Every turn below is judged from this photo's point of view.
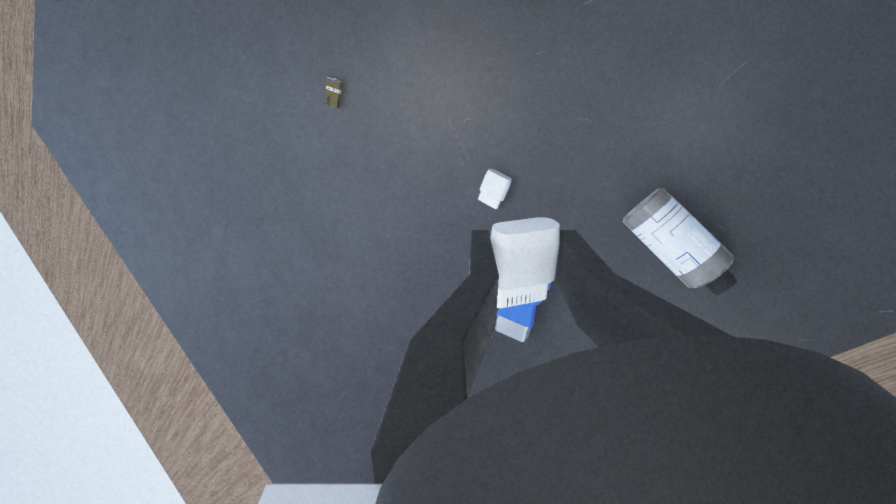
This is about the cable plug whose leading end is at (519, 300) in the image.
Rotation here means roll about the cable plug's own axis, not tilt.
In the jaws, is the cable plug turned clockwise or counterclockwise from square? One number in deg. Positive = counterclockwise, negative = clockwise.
17

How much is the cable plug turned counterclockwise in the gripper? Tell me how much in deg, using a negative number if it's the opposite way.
17
